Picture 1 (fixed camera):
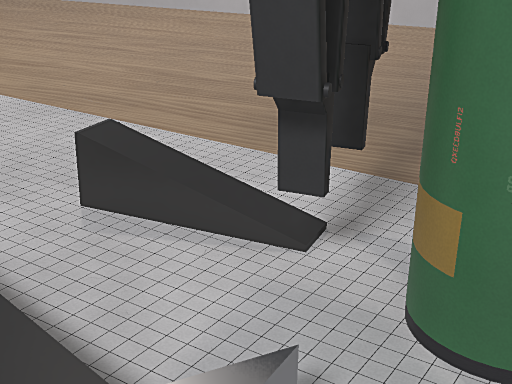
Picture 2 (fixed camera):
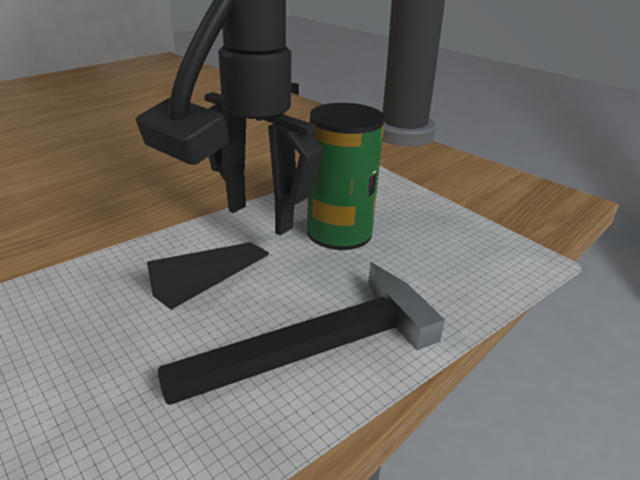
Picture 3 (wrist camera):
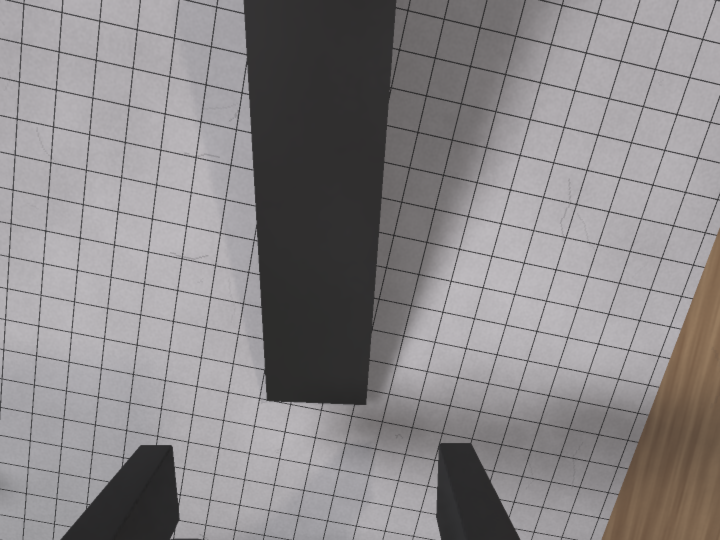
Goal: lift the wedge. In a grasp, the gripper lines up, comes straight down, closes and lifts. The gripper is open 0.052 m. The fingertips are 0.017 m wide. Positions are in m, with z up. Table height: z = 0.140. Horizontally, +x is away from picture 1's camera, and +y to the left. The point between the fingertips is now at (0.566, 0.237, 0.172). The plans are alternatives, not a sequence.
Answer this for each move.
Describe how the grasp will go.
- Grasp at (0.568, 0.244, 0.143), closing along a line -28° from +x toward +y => It's held firmly, and lifts cleanly.
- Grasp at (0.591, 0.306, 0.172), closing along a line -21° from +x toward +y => The fingers miss it, and close on air.
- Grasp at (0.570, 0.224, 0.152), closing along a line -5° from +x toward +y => The fingers miss it, and close on air.
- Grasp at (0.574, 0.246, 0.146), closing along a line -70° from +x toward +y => A finger hits the wedge on the way in.
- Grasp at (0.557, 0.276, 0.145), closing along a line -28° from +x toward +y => A finger hits the wedge on the way in.
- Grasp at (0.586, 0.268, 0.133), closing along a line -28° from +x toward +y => A finger hits the table on the way in.
